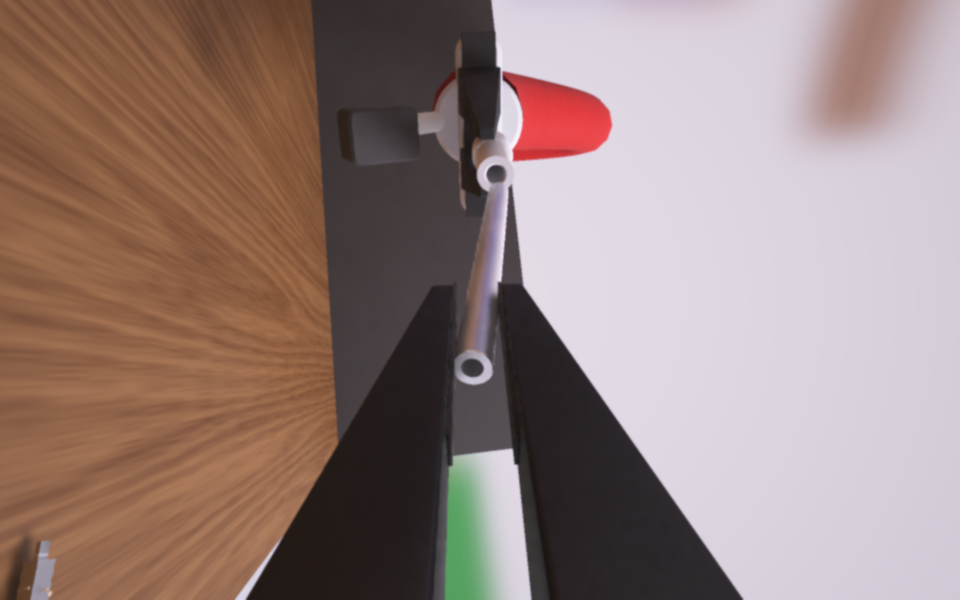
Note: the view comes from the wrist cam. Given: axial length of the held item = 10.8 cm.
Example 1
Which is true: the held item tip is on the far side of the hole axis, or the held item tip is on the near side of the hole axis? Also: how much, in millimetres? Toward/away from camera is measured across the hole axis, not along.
3.5 mm to the far side

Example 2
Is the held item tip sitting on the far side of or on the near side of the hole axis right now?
far side

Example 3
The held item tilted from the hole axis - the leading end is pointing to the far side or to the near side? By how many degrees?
3.4° to the far side
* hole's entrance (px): (495, 174)
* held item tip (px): (498, 192)
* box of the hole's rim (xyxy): [486, 164, 505, 184]
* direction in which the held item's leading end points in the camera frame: [0.09, -0.46, 0.88]
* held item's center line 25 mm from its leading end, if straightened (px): (502, 217)
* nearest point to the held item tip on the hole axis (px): (497, 182)
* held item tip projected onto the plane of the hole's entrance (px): (496, 184)
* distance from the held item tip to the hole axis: 3.5 mm
